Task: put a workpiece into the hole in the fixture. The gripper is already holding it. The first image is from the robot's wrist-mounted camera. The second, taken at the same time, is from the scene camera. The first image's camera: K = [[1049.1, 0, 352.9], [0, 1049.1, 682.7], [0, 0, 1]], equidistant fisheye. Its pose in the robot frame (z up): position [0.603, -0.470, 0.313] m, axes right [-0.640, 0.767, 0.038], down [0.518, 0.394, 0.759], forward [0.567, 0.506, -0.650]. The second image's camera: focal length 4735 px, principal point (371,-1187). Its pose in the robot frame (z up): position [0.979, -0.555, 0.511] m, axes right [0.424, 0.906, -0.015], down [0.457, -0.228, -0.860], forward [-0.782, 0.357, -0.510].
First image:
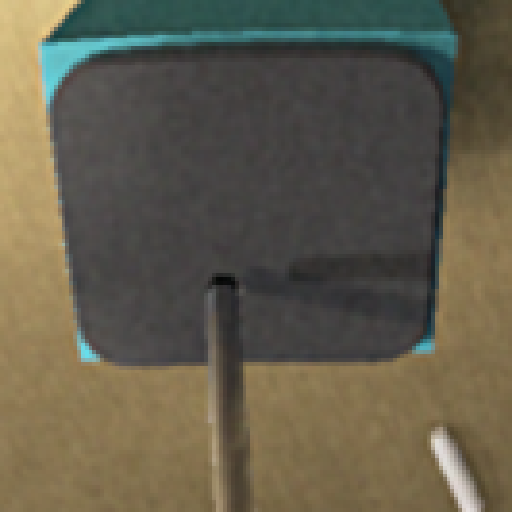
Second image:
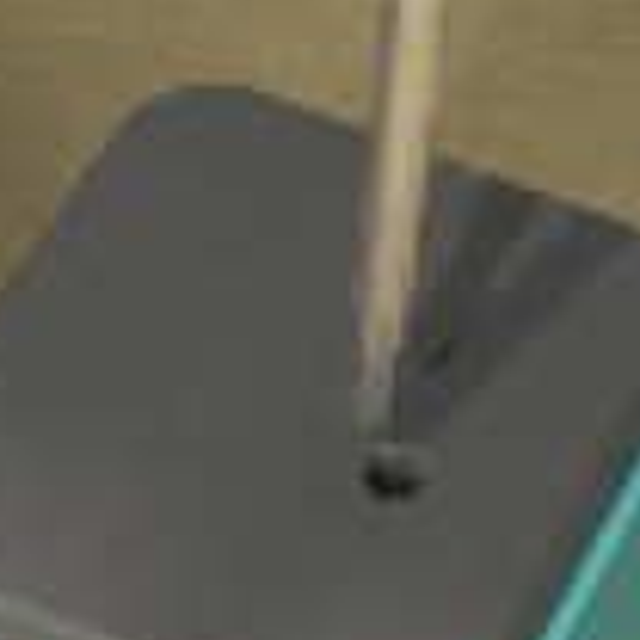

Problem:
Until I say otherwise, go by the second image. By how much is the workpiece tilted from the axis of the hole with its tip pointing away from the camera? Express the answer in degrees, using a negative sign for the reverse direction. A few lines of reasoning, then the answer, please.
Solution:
Tip at (368,406)
30 mm back along its center line: (395,178)
If it were straight, that would be at (364,190)
The difference has a component of 12.0 px away from the camera
At about 7.96 px/mm, that's 12.0 / 7.96 = 1.5 mm
Its rear end leans asin(1.5 / 30) = 3° that way, so its tip points towards the camera
Answer: -3
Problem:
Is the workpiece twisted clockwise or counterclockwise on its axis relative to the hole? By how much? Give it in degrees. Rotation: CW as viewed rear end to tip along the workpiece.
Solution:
Can't tell exactly from this view: somewhere between 3 degrees clockwise and 26 degrees counterclockwise. A closer look or another angle would help.
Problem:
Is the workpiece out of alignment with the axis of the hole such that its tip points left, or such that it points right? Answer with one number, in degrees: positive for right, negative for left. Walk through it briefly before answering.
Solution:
Tip at (368,406)
30 mm back along its center line: (395,178)
If it were straight, that would be at (364,190)
The difference has a component of 31.5 px right
At about 10.48 px/mm, that's 31.5 / 10.48 = 3.0 mm
Its rear end leans asin(3.0 / 30) = 6° that way, so its tip points left
Answer: -6
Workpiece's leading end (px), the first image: (221,295)
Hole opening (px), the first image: (224,288)
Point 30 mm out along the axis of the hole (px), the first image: (214,369)
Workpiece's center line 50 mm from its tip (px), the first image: (233,470)
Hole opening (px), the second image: (395,472)
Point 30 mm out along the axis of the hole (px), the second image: (391,259)
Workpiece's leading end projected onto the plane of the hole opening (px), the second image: (370,462)
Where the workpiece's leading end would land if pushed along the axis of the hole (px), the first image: (224,275)
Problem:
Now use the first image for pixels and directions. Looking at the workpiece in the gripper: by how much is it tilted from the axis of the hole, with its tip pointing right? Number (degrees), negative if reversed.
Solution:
-6
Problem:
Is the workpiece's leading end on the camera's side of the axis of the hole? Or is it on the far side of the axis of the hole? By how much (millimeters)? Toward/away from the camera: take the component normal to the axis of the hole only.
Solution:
Camera's side, 2.7 mm
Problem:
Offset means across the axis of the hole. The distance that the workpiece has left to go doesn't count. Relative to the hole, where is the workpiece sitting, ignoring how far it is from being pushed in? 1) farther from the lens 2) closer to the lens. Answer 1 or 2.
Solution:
2
